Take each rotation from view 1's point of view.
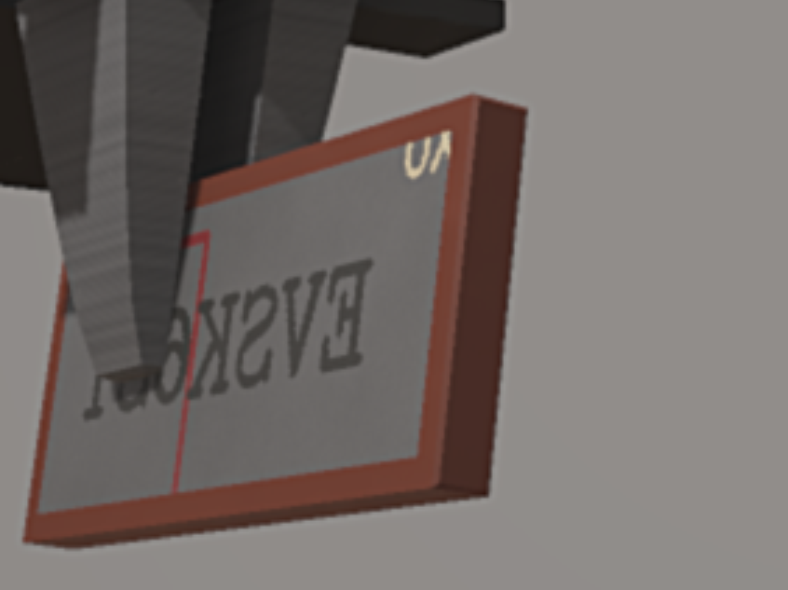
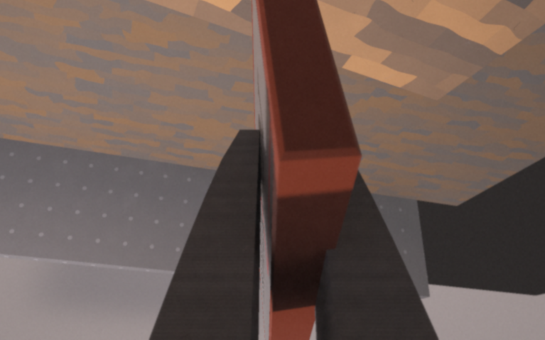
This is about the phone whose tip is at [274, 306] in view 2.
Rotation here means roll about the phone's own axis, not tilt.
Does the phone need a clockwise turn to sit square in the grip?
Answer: No
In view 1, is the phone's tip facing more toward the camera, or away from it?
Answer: Toward
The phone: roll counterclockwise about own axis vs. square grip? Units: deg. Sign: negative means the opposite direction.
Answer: -5
